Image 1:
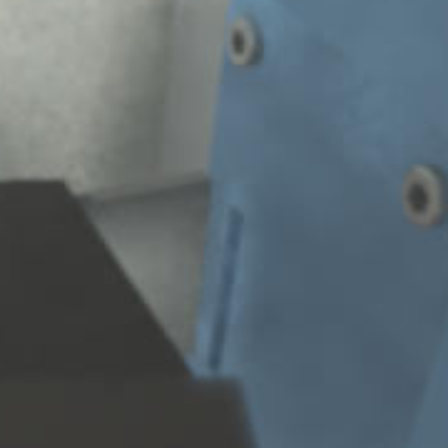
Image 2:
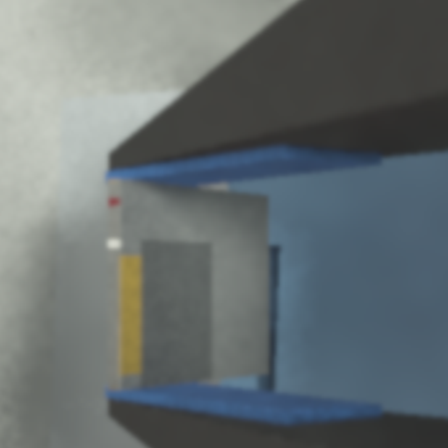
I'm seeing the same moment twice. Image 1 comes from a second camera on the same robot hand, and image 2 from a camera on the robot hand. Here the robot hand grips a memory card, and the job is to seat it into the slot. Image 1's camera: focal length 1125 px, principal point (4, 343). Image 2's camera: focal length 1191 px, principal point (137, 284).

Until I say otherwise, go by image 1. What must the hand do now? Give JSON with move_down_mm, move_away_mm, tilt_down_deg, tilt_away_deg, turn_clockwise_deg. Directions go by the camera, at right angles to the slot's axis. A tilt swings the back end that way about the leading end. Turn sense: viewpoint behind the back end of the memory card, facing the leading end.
{"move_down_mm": 4.0, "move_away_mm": 6.1, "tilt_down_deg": 0, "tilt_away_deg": 0, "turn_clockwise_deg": 3}
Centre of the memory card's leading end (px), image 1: (200, 266)
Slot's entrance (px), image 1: (224, 296)
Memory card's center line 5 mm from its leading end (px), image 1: (160, 275)
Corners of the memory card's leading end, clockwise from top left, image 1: (204, 169), (213, 178), (195, 354), (187, 344)
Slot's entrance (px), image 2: (267, 334)
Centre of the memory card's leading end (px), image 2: (262, 284)
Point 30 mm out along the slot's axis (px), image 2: (135, 342)
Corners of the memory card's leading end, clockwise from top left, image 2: (256, 196), (269, 195), (269, 373), (256, 373)
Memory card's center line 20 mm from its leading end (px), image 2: (175, 284)
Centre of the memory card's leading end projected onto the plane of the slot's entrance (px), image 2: (282, 284)
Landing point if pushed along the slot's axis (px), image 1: (239, 258)
